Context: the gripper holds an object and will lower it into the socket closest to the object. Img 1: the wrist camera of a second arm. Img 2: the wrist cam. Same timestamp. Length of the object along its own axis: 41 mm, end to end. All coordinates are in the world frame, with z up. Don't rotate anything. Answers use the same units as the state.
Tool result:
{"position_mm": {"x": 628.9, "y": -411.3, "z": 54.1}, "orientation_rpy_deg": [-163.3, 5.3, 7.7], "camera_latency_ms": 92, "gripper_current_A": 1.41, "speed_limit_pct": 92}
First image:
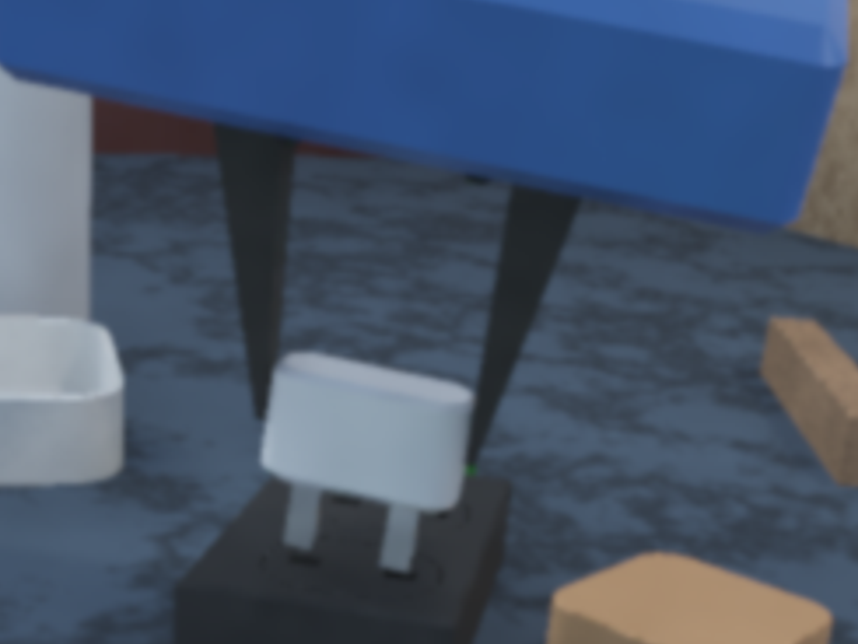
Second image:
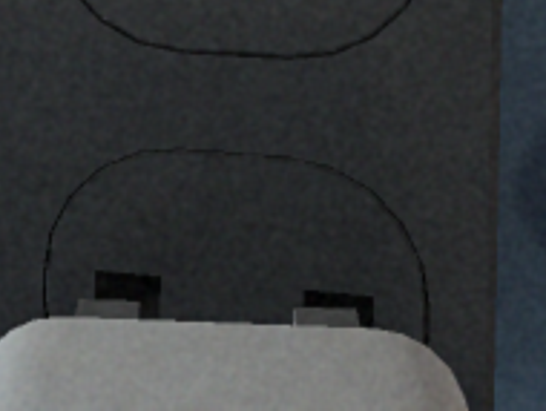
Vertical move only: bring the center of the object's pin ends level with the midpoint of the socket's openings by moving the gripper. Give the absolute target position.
{"x": 628.9, "y": -411.3, "z": 51.5}
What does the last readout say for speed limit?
92%
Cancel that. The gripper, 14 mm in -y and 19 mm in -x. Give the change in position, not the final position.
{"x": -19.0, "y": -14.0, "z": 0.0}
